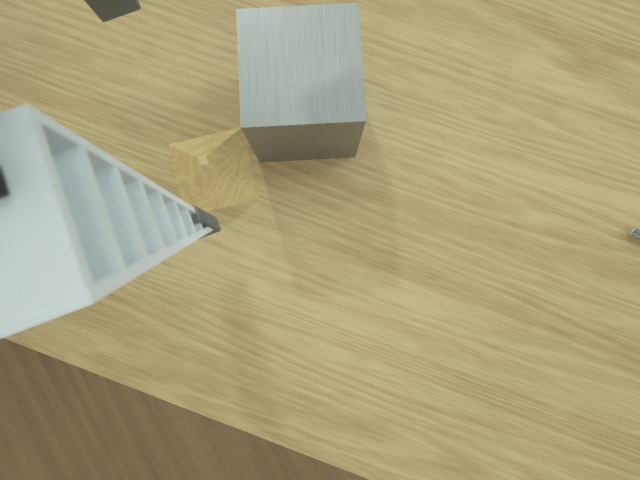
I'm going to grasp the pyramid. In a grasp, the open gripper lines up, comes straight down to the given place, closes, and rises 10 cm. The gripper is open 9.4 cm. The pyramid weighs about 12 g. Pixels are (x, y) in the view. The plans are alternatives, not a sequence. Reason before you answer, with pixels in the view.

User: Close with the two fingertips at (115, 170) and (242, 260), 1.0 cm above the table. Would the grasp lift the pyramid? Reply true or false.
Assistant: Way in: clear.
Between the pads: nothing. They close 0.6 cm short of it.
Answer: false

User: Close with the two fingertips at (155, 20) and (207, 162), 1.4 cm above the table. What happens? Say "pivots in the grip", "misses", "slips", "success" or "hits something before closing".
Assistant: Way in: a finger hits the pyramid at (198, 160).
Answer: hits something before closing
